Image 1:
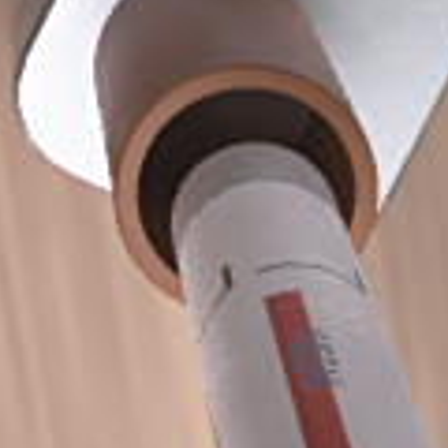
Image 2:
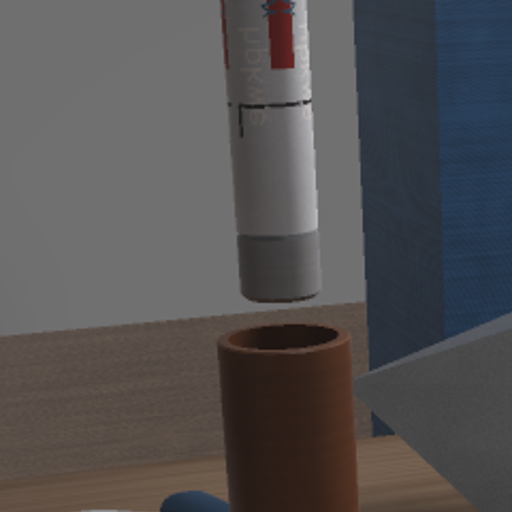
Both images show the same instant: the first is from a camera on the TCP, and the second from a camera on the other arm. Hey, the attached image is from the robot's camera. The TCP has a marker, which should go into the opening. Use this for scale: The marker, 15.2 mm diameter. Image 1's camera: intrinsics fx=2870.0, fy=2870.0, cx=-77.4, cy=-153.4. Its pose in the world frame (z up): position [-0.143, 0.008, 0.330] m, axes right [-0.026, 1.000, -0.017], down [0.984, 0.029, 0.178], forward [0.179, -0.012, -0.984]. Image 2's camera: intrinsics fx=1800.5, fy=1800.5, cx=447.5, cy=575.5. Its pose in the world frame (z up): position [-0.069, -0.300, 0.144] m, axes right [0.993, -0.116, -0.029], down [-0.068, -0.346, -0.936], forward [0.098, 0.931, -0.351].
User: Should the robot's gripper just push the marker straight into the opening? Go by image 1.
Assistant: Yes. It's lined up and straight, so slide it straight in.
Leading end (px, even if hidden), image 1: (253, 219)
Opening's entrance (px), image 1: (246, 193)
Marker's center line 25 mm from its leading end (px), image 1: (280, 310)
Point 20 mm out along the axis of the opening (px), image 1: (267, 261)
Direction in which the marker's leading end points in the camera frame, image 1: [0.02, -0.18, 0.98]
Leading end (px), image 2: (281, 295)
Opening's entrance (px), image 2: (283, 336)
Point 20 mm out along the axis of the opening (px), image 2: (277, 230)
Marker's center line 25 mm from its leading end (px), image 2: (273, 160)
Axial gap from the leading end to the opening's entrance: 7.8 mm
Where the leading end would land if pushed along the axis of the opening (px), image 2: (283, 336)
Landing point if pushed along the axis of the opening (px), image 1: (245, 194)
